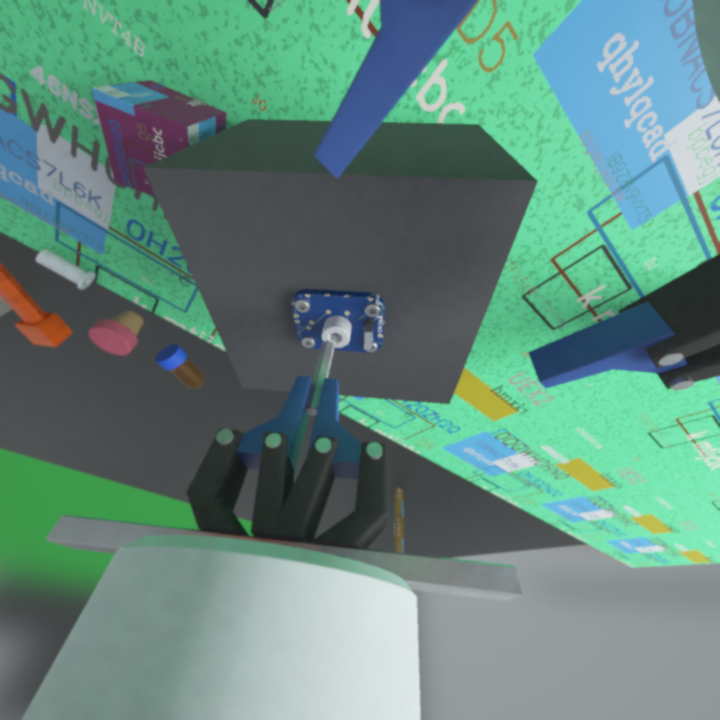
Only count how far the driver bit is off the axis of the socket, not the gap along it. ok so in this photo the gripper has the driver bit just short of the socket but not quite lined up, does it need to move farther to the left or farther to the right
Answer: farther to the right

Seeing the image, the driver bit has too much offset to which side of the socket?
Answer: The left
